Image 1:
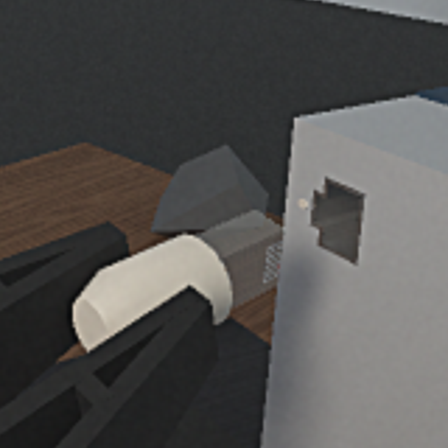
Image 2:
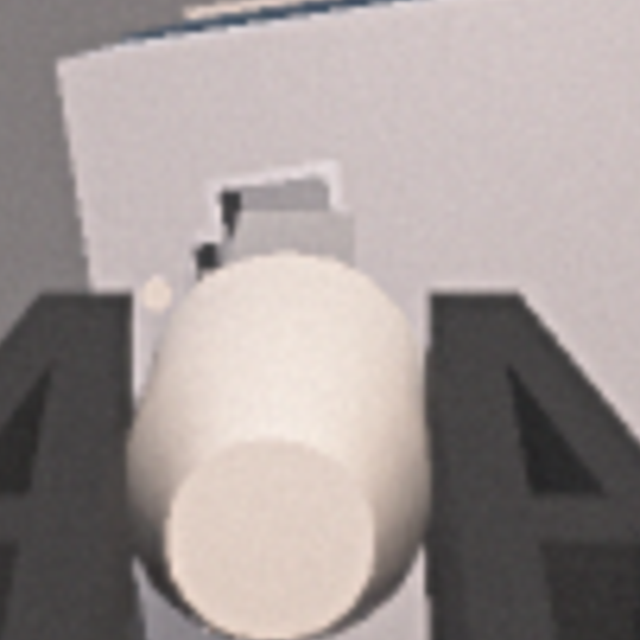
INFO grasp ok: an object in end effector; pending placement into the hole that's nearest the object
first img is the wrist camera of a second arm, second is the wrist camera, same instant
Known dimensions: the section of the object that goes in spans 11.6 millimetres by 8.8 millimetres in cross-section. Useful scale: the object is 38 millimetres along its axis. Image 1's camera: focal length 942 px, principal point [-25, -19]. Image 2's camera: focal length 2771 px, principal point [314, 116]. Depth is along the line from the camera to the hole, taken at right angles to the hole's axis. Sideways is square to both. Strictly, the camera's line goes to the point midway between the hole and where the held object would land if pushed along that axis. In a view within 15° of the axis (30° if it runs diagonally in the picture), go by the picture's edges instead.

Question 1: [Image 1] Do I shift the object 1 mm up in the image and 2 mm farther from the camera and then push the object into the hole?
Not yet. Swing the object's rear end 7° up in the image and 4° closer to the camera, pivoting on its leading end. Roll it 10° counterclockwise, as seen from its rear end. Then make that move, and slide it straight in.
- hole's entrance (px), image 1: [340, 220]
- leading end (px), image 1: [267, 246]
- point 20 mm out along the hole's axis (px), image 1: [263, 241]
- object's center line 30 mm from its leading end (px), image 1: [131, 310]
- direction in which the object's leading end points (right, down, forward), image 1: [0.86, -0.20, 0.48]
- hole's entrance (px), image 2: [286, 275]
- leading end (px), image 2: [296, 310]
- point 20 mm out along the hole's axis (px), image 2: [264, 315]
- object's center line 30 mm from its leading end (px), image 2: [277, 481]
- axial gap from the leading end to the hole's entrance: 21 mm
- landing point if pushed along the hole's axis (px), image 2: [316, 267]
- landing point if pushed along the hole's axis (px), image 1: [350, 223]
